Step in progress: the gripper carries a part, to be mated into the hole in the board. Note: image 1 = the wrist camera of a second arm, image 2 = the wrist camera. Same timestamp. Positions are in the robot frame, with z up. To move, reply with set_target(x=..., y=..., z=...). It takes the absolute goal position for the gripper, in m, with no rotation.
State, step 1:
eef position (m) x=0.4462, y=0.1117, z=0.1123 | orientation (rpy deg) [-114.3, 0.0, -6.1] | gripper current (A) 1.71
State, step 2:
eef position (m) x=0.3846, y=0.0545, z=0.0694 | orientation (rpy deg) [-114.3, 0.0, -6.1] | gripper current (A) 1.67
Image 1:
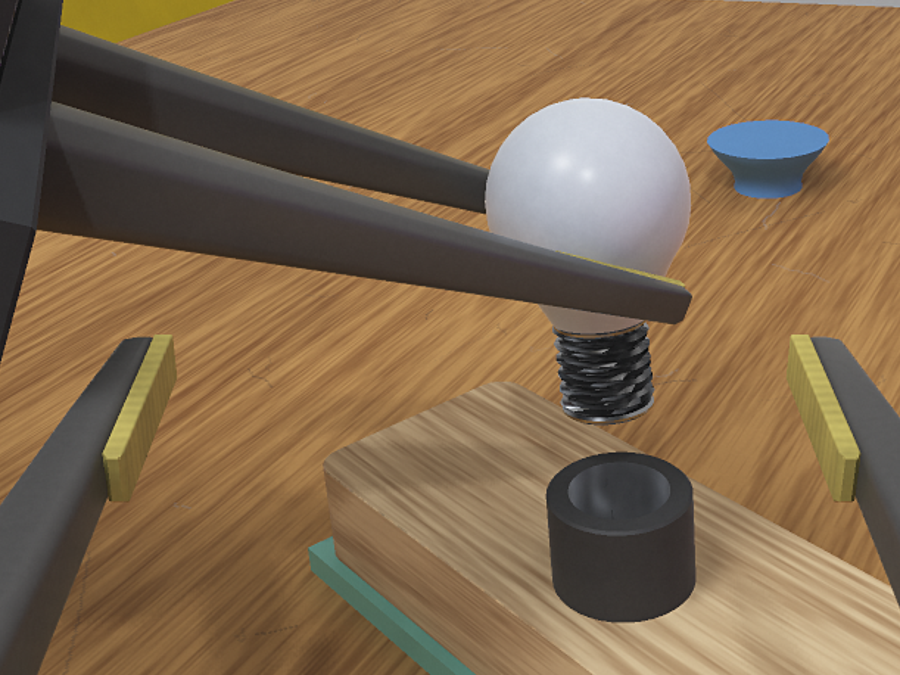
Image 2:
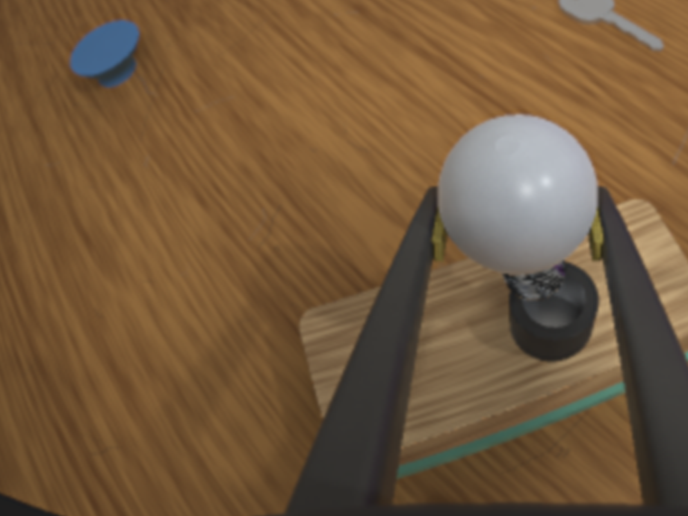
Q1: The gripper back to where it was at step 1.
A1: set_target(x=0.4462, y=0.1117, z=0.1123)
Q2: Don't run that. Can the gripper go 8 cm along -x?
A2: set_target(x=0.3046, y=0.0545, z=0.0694)
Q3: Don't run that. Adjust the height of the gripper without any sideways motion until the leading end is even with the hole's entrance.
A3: set_target(x=0.3846, y=0.0545, z=0.0584)
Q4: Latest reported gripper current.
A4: 1.67 A
